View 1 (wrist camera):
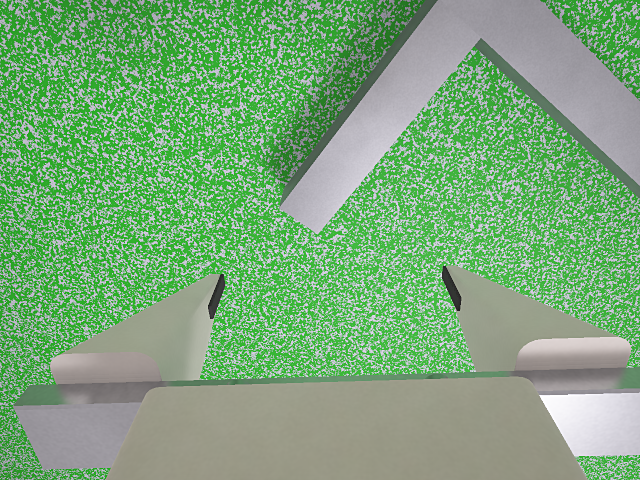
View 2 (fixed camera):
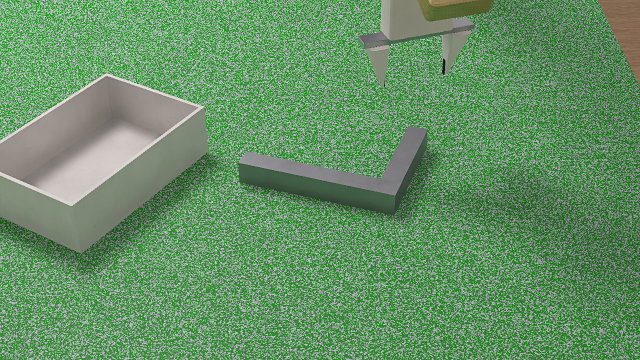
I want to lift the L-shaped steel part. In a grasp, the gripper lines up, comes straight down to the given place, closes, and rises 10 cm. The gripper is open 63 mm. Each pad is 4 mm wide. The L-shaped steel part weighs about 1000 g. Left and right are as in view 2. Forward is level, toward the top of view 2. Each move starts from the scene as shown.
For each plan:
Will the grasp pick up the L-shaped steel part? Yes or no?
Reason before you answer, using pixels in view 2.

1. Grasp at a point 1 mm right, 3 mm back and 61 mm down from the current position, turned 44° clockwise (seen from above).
Open fingertips: (383, 126) and (441, 140)
Their height above the table: 30 mm
Way in: clear.
Between the pads: nothing. They close 5 mm short of it.
Answer: No

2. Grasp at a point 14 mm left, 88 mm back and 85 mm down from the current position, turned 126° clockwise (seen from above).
Open fingertips: (393, 222) and (408, 183)
Their height above the table: 6 mm
Way in: a finger hits the L-shaped steel part at (407, 168).
Answer: No
